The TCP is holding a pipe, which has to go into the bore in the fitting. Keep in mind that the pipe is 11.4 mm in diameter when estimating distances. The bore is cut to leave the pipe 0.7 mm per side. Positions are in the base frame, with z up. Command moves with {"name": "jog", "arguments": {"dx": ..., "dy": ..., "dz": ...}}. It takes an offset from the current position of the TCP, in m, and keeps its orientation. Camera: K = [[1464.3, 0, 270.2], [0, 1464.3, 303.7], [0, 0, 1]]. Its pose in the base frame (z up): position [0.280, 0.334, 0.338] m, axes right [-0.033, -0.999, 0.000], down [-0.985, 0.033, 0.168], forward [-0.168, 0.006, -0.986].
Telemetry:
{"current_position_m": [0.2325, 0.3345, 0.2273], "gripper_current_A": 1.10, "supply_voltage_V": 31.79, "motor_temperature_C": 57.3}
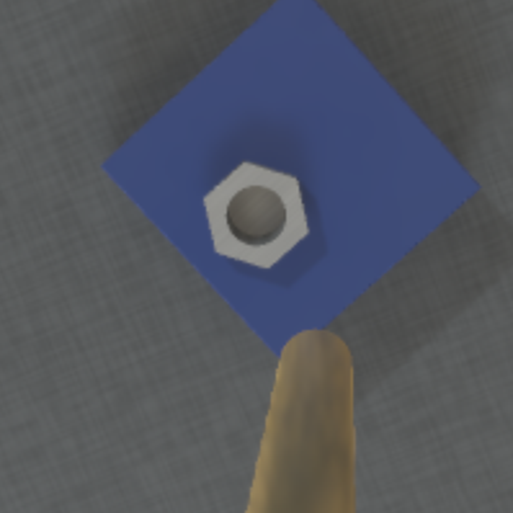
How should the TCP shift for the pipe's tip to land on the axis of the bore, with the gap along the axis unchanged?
{"name": "jog", "arguments": {"dx": 0.0142, "dy": 0.0097, "dz": 0.0000}}
